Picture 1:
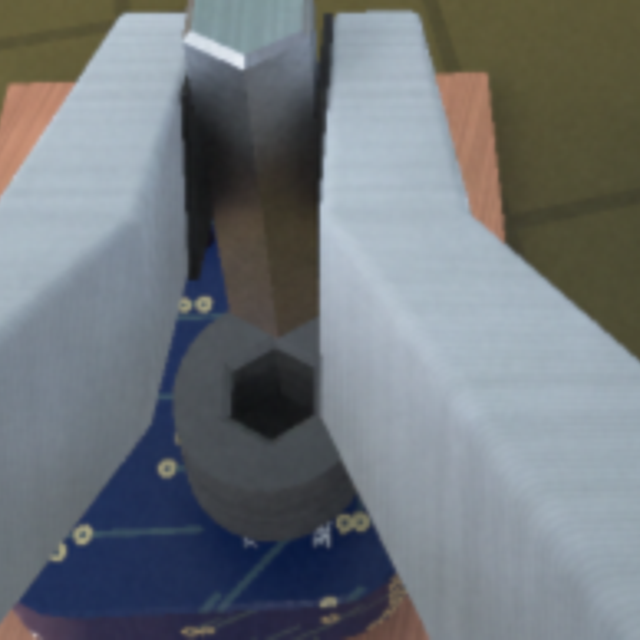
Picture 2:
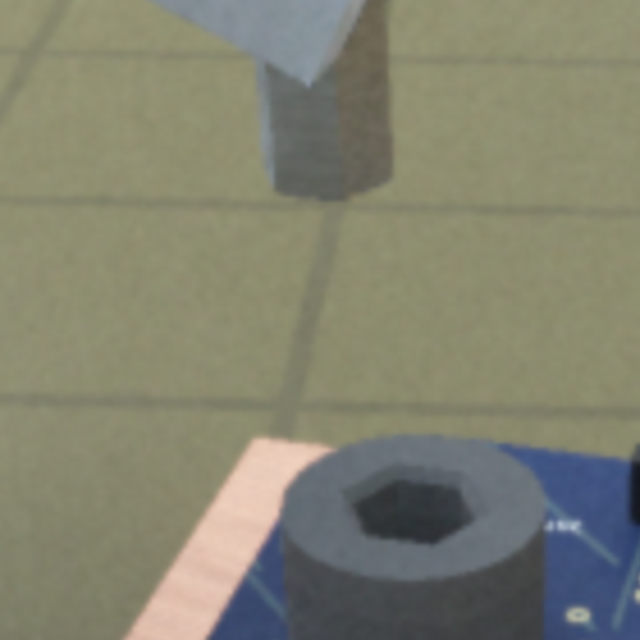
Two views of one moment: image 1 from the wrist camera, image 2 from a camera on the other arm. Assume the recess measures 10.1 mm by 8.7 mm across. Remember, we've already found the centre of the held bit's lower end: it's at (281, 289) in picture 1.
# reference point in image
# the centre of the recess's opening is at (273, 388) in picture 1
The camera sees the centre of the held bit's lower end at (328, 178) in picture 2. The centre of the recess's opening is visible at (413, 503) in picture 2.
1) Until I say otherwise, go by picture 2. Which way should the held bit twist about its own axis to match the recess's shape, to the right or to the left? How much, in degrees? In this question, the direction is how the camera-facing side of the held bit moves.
Right, 1°

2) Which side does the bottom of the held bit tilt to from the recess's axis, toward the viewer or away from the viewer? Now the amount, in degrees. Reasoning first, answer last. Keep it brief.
Bottom at (328, 178)
10 mm back along its center line: (319, 42)
If it were straight, that would be at (322, 42)
The difference has a component of 0.7 px away from the viewer
At about 5.48 px/mm, that's 0.7 / 5.48 = 0.1 mm
Its upper end leans asin(0.1 / 10) = 1° that way, so its bottom points toward the viewer
Final answer: Toward, 1°

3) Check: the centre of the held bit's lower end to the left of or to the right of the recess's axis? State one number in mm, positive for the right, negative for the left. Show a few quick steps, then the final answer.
Bottom at (328, 178), recess at (413, 503)
Gap along the axis ≈ 28.1 mm
Pushed straight in, it lands at (343, 512)
Its miss has a component of 70.1 px to the left
Scale that way ≈ 12.95 px/mm
Offset = 70.1 / 12.95 = 5.4 mm
Final answer: -5.4

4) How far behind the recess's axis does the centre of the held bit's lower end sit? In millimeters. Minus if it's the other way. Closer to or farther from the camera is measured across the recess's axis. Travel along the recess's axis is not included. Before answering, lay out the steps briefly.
Picture 2: bottom at (328, 178), recess at (413, 503)
Picture 1: bottom at (281, 289), recess at (273, 388)
Let g be the gap along the axis, d the offset away from picture 2's camera, and s the offset to the right in picture 2
s ≈ -5.4 mm
In picture 2 it looks 23.0 mm out along the axis: 0.84 g + 0.55 d + 0.01 s = 23.0
In picture 1 it looks 1.7 mm across the axis (right is positive): -0.99 d - 0.15 s = 1.7
Solving: g = 28.0 mm, d = -0.9 mm
Final answer: -0.9
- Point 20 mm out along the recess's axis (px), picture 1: (261, 287)
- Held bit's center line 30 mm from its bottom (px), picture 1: (256, 73)
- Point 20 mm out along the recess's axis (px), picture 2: (407, 272)
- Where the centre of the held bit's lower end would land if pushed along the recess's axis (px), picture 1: (295, 434)

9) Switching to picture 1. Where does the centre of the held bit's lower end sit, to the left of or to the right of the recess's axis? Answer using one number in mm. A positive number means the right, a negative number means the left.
1.8
